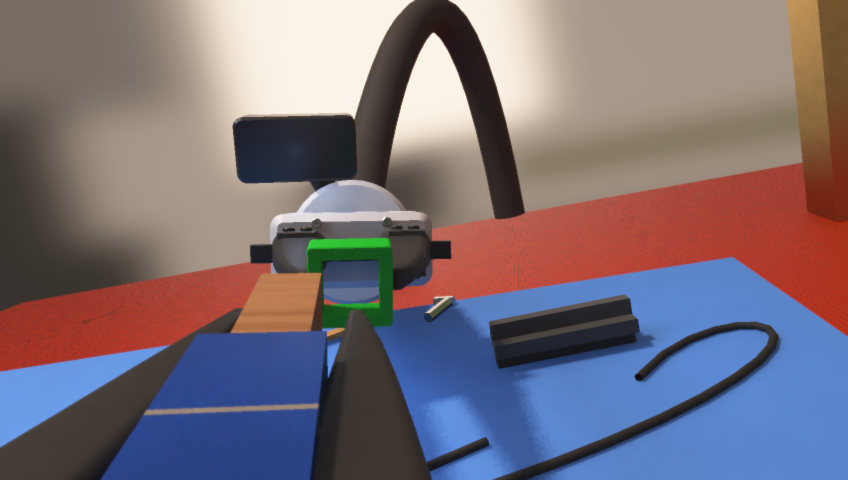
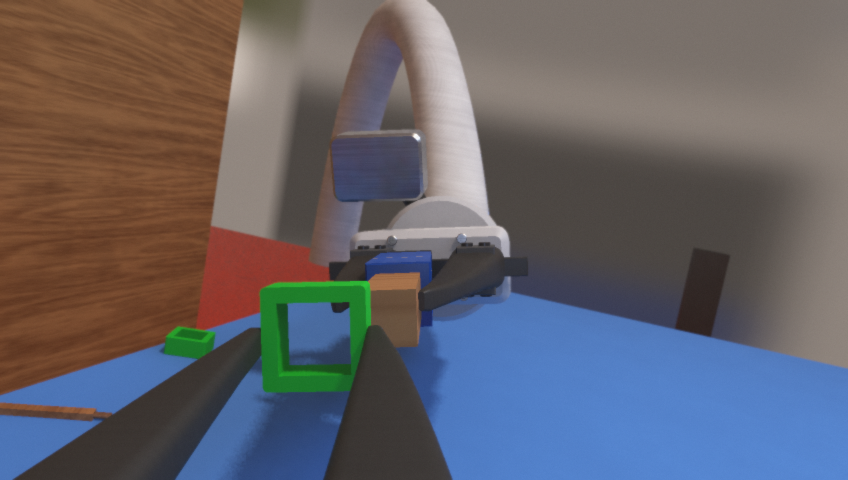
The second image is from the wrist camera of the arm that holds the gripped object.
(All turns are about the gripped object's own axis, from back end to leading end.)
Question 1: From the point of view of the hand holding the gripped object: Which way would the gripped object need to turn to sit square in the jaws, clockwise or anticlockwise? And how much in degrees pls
0 degrees
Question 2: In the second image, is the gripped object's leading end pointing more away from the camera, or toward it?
away
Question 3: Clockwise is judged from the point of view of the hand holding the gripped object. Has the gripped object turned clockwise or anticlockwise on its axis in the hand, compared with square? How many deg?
0 degrees
